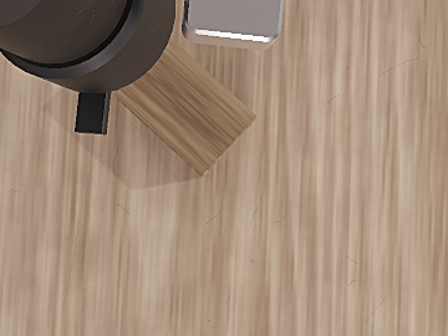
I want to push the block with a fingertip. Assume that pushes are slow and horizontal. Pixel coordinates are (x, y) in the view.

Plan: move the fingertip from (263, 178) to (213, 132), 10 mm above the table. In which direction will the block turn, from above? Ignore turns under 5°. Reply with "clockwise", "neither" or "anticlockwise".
neither
